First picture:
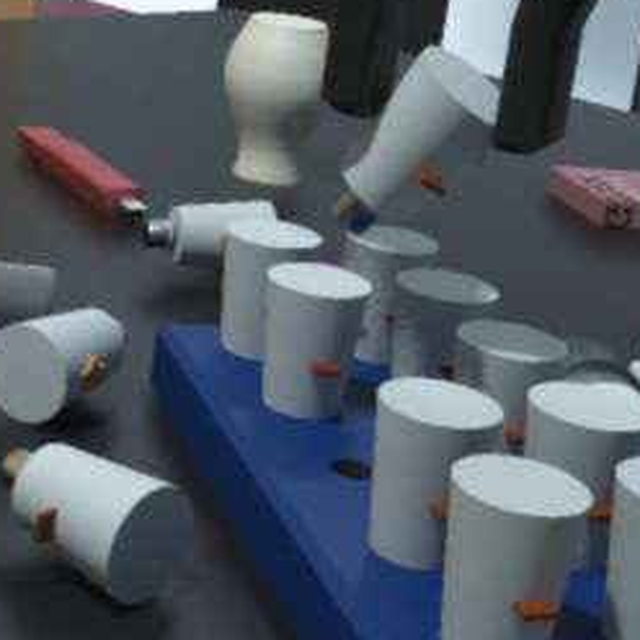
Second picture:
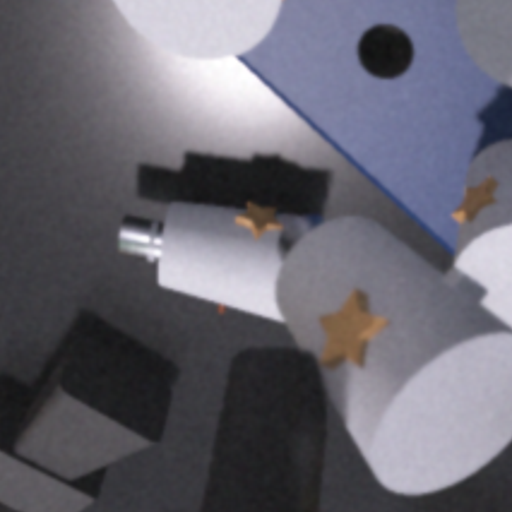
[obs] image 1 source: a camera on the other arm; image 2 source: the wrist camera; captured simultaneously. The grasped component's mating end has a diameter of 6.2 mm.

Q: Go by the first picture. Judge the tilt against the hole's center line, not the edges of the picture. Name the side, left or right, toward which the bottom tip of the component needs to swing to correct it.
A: right
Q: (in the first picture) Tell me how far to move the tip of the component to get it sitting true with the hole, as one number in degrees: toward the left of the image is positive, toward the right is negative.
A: -31°
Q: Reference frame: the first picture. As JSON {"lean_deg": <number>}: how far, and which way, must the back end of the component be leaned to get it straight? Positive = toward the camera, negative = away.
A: {"lean_deg": -12}
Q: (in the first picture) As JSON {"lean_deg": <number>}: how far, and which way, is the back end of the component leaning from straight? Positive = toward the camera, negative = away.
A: {"lean_deg": 12}
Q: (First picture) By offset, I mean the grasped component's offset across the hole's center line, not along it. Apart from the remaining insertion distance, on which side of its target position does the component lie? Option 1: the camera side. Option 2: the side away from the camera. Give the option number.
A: 2
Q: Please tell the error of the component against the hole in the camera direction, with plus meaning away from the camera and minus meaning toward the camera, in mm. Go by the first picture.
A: +2.2 mm
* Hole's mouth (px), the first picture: (352, 469)
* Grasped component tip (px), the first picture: (348, 220)
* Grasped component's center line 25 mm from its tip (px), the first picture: (455, 104)
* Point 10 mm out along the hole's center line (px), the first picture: (362, 408)
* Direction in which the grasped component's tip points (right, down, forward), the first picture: [-0.58, 0.70, 0.41]
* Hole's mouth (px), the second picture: (385, 52)
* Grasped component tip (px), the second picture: (304, 240)
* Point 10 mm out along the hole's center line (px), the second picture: (382, 93)
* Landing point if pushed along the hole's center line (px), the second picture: (331, 53)
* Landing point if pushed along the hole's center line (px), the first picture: (312, 456)
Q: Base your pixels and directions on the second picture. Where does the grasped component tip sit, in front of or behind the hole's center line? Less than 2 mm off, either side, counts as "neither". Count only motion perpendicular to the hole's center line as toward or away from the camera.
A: neither
